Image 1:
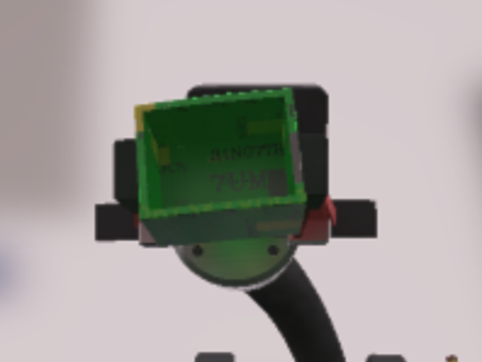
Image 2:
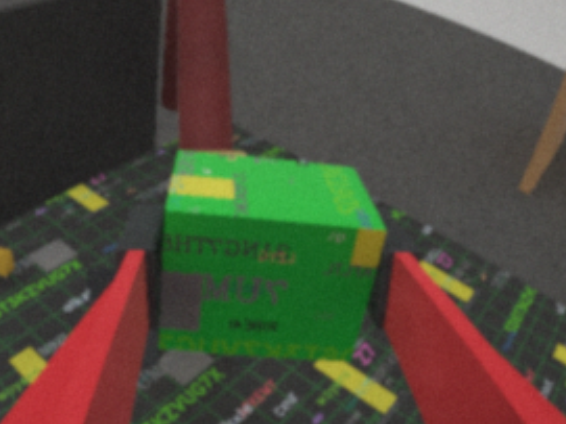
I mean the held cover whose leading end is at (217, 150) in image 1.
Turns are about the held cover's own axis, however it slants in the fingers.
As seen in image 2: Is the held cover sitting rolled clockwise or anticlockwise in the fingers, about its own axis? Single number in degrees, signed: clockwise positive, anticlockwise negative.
5

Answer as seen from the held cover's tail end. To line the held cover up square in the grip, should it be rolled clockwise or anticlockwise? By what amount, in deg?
anticlockwise, 5°
